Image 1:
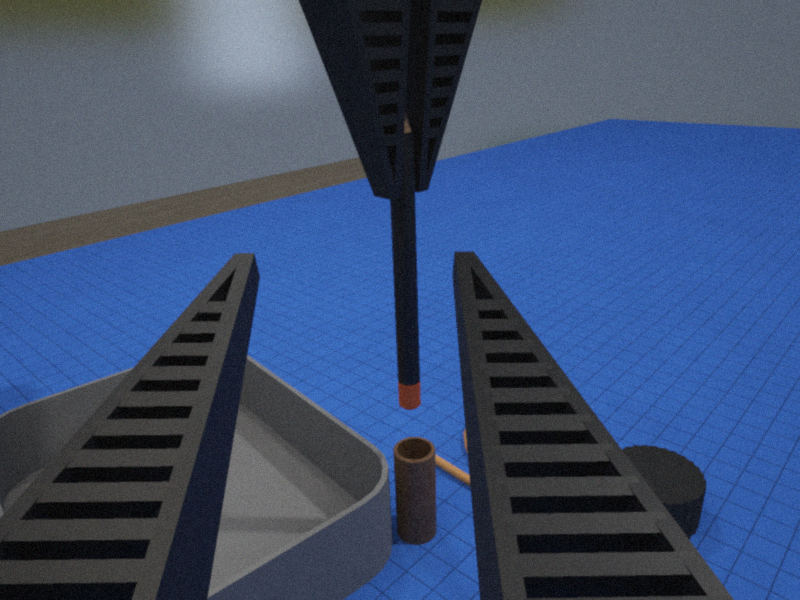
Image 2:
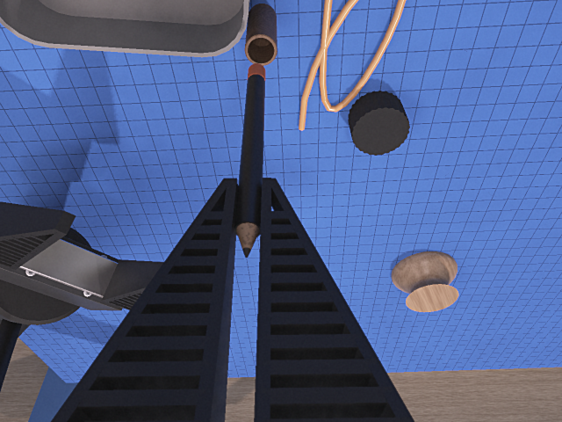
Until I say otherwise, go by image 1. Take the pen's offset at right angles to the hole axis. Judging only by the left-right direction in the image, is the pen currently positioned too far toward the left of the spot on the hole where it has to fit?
Yes
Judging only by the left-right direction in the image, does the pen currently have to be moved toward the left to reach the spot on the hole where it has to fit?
No
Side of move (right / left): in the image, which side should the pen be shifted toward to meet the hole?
Right
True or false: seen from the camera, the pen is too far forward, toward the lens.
True
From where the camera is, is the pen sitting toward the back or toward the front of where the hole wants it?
front
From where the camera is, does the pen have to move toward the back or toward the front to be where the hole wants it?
back
